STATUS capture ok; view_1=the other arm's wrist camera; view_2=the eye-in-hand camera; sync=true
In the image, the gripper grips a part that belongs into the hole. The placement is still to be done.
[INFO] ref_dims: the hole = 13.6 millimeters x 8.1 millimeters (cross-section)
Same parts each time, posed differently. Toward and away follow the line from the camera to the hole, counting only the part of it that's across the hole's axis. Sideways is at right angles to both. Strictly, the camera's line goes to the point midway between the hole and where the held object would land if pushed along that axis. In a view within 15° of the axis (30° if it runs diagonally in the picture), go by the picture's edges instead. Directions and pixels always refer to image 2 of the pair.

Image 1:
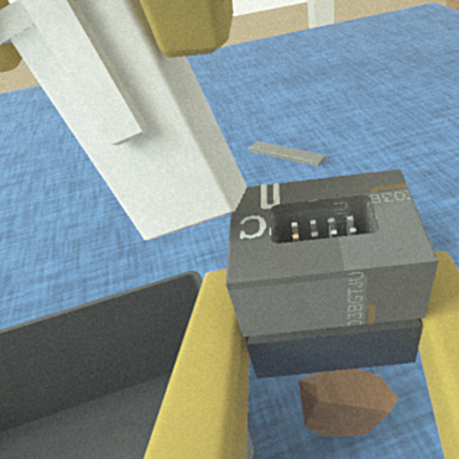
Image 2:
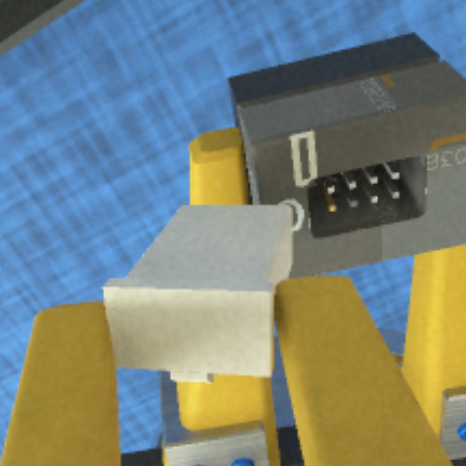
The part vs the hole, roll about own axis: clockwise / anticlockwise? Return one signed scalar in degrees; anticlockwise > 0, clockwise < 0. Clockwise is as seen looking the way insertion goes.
-6

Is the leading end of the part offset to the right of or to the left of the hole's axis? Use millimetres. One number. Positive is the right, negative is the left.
-15.2
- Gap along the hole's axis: 2.5 mm

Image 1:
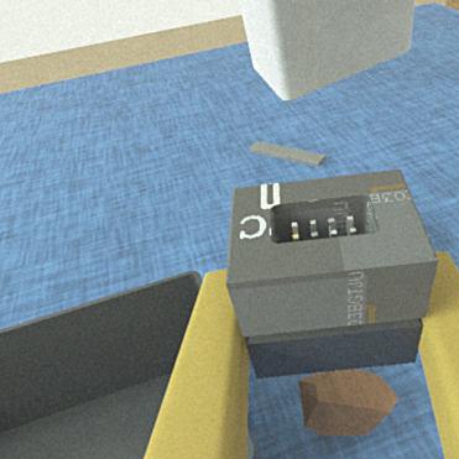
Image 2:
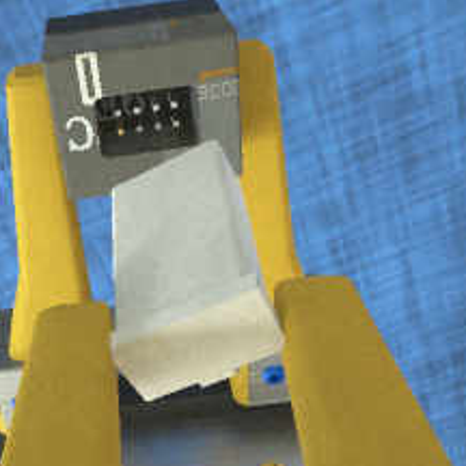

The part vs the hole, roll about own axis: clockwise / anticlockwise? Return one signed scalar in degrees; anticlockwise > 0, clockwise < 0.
22

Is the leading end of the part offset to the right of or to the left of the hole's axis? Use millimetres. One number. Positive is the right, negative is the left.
1.4
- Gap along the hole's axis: 19.0 mm

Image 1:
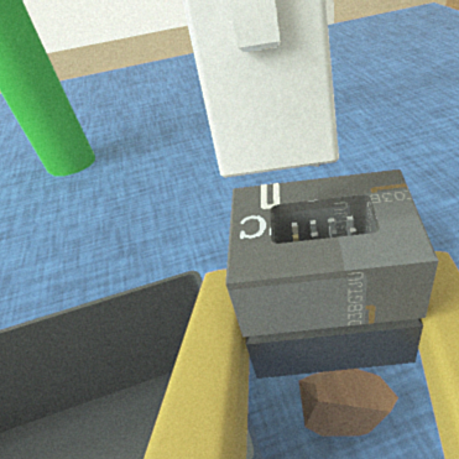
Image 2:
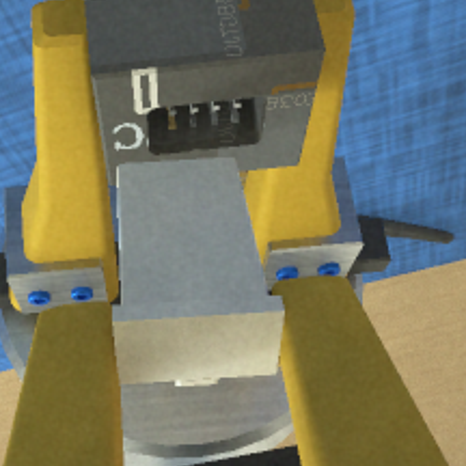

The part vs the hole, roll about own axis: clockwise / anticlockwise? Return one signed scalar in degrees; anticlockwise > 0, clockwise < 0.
-2

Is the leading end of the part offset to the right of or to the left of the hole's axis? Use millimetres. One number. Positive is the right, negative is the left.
-4.4
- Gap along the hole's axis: 8.2 mm

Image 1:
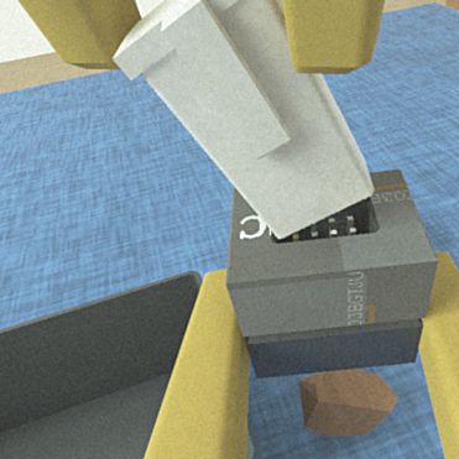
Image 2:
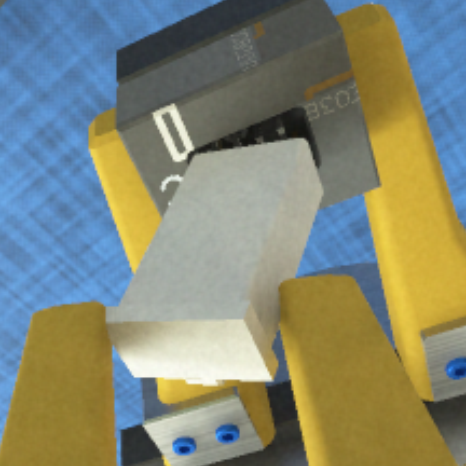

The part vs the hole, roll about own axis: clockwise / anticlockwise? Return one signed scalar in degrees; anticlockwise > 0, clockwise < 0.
0

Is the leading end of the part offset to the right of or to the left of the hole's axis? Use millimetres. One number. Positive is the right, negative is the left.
0.0
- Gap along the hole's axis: 2.8 mm

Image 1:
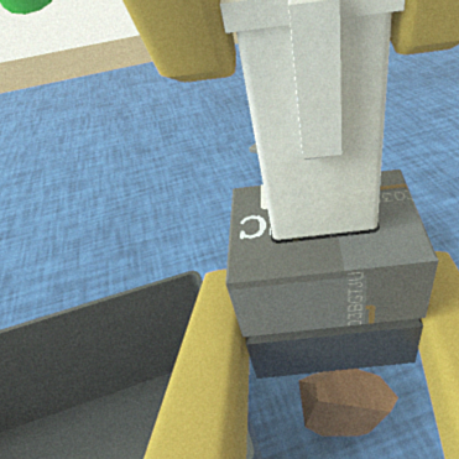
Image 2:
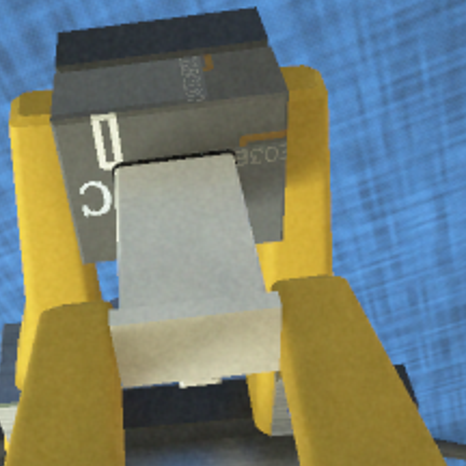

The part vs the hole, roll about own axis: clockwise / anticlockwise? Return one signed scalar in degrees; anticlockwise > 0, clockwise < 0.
0

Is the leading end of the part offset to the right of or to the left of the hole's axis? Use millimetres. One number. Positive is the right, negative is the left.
0.0
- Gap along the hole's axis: 0.1 mm
